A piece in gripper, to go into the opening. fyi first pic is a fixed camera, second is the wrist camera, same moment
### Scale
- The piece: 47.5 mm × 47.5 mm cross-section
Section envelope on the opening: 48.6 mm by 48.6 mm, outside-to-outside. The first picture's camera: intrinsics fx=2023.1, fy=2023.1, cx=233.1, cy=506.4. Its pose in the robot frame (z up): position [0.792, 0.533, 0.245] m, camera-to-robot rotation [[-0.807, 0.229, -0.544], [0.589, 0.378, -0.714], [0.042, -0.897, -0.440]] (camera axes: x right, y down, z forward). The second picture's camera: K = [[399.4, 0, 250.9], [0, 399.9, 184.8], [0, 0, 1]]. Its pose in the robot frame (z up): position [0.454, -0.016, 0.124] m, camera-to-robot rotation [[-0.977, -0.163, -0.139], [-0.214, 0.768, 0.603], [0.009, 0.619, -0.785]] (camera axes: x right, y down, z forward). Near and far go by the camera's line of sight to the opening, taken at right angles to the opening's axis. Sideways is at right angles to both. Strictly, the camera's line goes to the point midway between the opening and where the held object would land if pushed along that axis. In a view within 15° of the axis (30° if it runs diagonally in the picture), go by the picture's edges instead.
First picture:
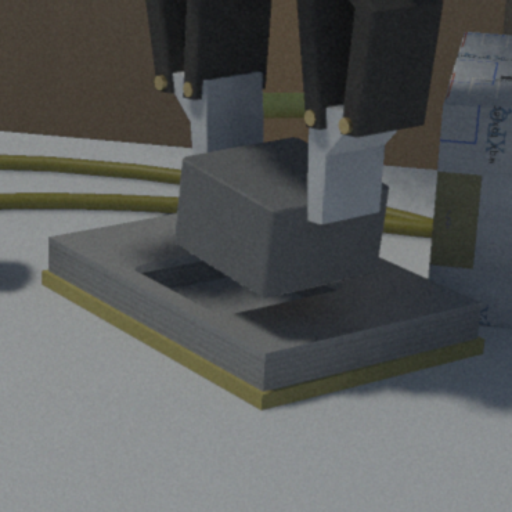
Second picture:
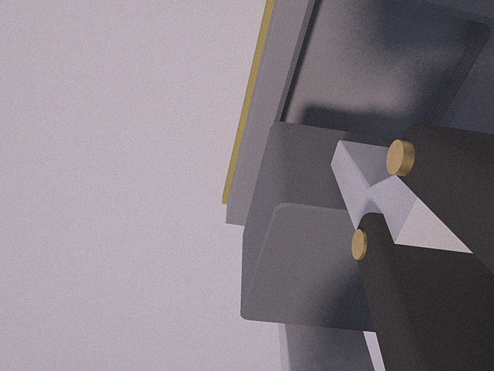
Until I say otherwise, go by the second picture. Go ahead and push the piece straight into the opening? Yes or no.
No. Tilt the piece's back end 3° to the right and 5° nearer to the camera, pivoting on its leading end. Turn it 2° clockwise, as seen from its back end. Move the piece 21.0 mm to the right and 17.2 mm nearer to the camera. Then slide it straight in.
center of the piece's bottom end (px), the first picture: x=275, y=257
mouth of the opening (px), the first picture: x=238, y=277
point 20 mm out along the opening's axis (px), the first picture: x=241, y=219
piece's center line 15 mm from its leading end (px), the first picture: x=280, y=213
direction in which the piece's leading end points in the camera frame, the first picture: [-0.10, 0.86, 0.51]
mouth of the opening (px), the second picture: x=374, y=95
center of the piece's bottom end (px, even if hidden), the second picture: x=334, y=197
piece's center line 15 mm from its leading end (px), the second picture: x=341, y=237
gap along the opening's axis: 16.2 mm
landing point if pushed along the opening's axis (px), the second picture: x=325, y=165
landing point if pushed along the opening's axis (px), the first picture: x=272, y=305
